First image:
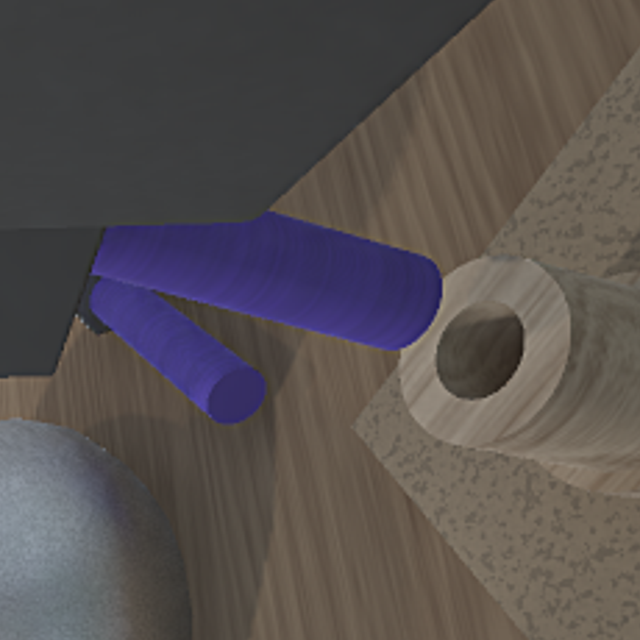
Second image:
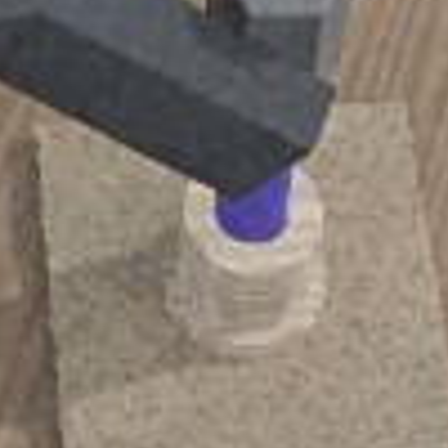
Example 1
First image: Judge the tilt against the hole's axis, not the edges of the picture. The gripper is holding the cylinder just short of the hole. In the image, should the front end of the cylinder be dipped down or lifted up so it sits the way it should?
up
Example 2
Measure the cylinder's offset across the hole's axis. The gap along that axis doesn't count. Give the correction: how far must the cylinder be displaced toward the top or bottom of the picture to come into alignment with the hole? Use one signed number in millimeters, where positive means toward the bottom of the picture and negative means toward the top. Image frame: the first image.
+3 mm
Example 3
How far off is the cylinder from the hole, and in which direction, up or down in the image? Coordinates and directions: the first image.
3 mm up
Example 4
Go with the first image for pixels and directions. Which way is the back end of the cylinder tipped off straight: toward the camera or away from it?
The back end is tipped away from the camera.
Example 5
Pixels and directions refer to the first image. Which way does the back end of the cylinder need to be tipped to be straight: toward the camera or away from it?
The back end needs to be tipped toward the camera.
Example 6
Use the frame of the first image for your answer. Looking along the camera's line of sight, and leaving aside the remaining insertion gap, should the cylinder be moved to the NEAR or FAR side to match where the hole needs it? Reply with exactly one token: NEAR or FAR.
NEAR
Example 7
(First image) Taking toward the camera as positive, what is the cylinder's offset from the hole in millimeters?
-3 mm
